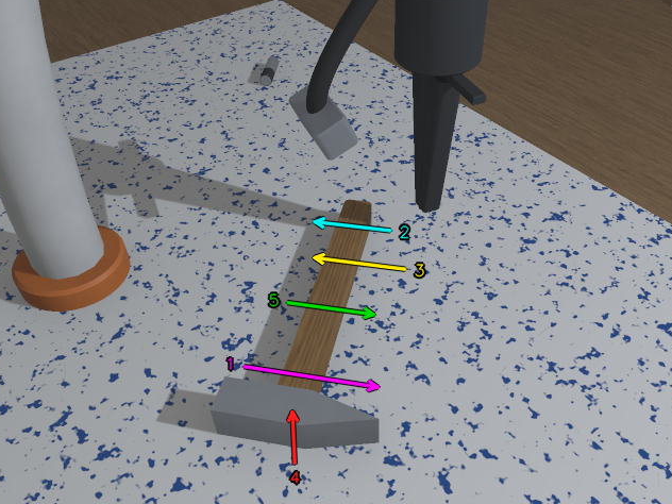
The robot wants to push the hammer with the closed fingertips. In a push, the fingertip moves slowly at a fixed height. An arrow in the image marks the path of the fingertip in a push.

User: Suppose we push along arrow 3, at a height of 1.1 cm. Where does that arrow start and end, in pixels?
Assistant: From (404, 269) to (314, 257)

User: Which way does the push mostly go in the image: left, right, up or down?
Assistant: left

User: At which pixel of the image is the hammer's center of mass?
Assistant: (289, 398)

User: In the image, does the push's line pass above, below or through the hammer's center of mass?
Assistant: Above it

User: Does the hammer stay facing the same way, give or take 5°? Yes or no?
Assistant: No
